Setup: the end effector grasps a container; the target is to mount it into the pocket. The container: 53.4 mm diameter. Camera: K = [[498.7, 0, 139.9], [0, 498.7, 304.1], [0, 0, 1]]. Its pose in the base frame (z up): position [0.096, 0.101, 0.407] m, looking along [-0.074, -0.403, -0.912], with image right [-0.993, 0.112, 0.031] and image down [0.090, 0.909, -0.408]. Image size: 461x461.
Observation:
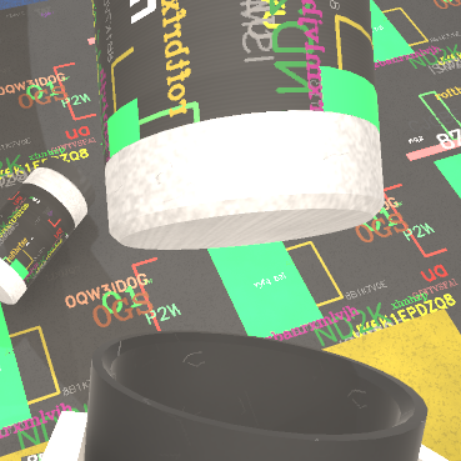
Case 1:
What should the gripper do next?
Swing the container's tail end 11° right and 8° to the near side, pivoting on its leading end. Shift the container 5 mm right and 2 mm to the near side. Then push it straight in.

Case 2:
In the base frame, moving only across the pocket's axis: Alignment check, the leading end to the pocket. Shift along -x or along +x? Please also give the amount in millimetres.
4 mm -x

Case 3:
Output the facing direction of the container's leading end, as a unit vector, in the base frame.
[0.02, 0.91, -0.40]

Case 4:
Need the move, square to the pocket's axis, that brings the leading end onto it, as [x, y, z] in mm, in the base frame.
[-4.3, 2.7, 2.6]
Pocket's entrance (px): (249, 369)
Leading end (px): (240, 233)
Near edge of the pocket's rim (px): (247, 421)
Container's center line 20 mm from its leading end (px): (233, 136)
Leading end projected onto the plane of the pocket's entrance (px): (224, 362)
